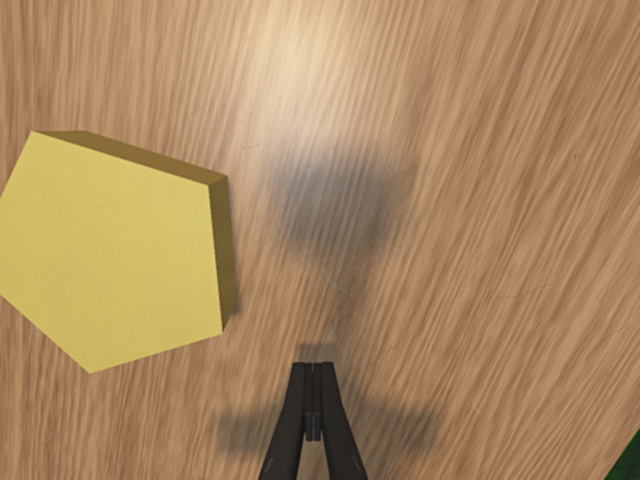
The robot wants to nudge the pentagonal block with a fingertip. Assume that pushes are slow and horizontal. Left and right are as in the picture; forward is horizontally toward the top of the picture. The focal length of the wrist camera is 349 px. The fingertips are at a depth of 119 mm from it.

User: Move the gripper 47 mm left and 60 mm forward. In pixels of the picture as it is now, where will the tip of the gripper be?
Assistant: [149, 203]

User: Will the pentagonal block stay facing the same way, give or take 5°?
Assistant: No.

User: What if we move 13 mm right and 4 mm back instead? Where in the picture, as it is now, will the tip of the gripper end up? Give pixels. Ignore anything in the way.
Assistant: [350, 385]
